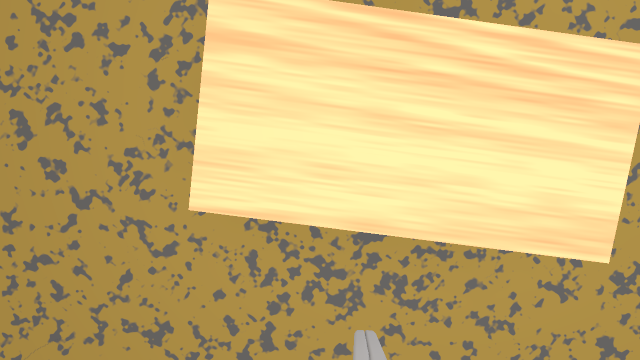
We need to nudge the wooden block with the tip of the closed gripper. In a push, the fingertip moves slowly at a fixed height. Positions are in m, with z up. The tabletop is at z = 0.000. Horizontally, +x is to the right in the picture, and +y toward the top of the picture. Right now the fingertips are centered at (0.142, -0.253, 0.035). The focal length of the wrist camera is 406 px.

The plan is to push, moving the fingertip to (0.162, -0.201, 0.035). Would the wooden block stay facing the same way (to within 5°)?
No.
